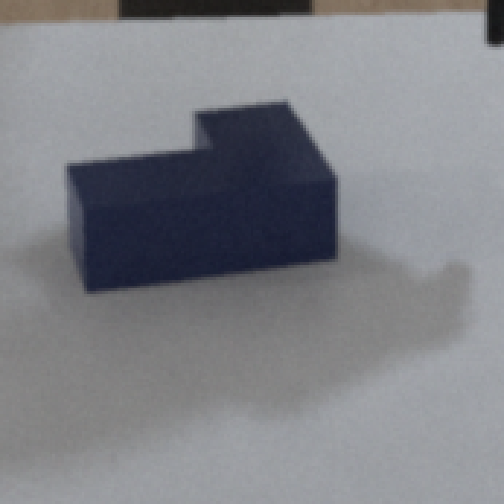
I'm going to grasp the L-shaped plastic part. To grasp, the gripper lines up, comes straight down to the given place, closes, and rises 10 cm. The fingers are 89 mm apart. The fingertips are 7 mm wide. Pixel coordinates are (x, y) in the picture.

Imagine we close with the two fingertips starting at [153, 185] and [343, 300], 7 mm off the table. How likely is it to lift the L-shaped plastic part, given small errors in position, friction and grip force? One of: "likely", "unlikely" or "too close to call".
likely
